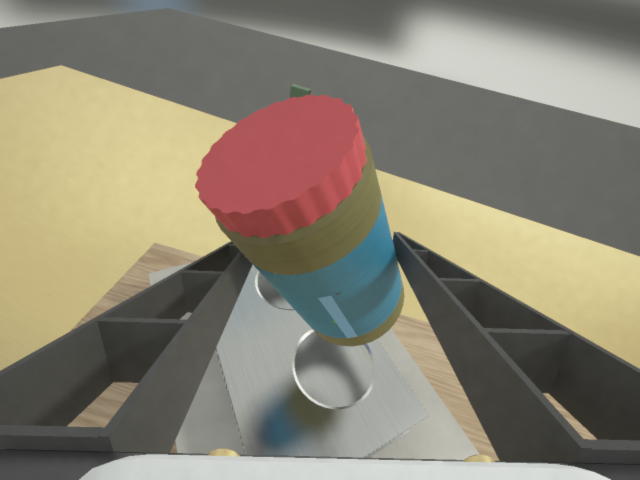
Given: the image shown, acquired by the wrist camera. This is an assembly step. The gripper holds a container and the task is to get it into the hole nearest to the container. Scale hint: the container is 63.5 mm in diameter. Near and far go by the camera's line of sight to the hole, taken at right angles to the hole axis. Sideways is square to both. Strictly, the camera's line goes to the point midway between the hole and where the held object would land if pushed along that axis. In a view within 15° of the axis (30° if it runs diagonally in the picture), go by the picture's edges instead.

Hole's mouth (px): [334, 363]
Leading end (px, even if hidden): [352, 296]
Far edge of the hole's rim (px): [346, 329]
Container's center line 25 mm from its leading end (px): [342, 276]
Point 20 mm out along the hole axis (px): [338, 352]
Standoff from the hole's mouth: 90.4 mm
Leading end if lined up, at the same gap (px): [357, 300]
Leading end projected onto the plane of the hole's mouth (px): [331, 359]

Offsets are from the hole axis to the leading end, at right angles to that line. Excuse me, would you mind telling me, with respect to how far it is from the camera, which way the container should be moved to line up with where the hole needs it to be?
Nearer the camera

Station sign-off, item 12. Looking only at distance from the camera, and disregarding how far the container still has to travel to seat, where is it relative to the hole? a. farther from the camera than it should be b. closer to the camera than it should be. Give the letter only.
a

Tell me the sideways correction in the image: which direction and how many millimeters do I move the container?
Right, 3.5 mm

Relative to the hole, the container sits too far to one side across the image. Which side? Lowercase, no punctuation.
left

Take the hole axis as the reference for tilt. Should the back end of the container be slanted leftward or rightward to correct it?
It should be slanted rightward.

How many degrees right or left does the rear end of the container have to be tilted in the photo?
21° right.

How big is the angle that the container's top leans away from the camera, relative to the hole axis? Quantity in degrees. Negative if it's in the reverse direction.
-17

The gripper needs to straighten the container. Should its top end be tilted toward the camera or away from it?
away
